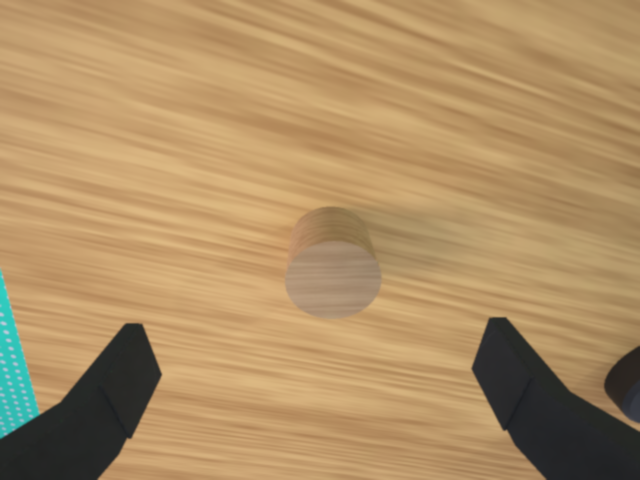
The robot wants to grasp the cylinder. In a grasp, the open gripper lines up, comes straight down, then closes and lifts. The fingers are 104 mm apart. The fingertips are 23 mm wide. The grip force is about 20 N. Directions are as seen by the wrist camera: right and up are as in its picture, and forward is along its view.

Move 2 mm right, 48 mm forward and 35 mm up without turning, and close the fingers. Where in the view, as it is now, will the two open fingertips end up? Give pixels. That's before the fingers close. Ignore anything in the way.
[211, 240] and [431, 237]

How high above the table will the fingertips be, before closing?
28 mm

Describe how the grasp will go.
It's held firmly, and lifts cleanly.
